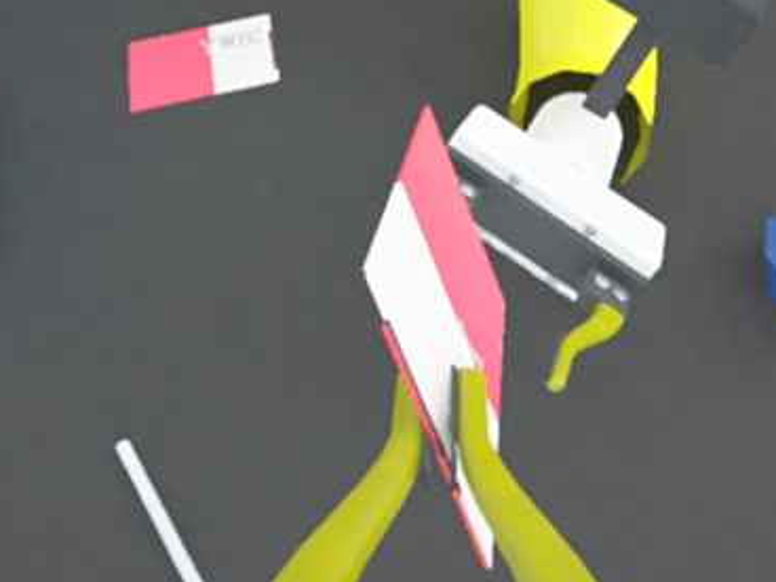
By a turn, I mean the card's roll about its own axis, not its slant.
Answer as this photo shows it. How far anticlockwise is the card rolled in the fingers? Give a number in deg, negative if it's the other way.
20

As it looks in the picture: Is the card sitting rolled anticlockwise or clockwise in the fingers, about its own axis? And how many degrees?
anticlockwise, 20°
